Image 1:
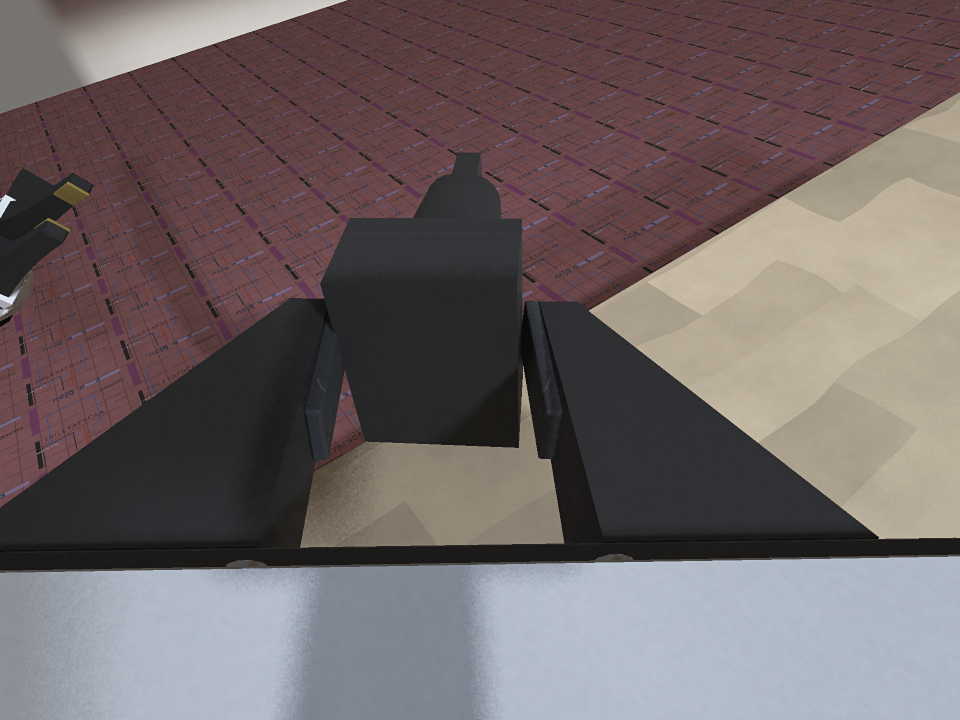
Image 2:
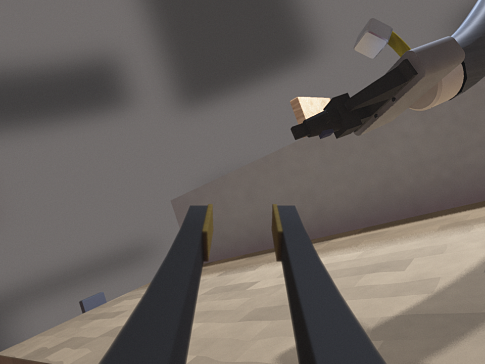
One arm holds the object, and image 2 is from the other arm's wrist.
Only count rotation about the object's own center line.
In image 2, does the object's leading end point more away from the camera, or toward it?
toward
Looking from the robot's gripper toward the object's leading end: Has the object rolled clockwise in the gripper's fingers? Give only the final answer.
no
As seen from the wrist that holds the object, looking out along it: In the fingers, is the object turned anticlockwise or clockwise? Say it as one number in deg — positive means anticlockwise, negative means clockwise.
6.1
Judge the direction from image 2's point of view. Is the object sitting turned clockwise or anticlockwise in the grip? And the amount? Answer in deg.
6.1° clockwise
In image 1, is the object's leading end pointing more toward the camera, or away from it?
away
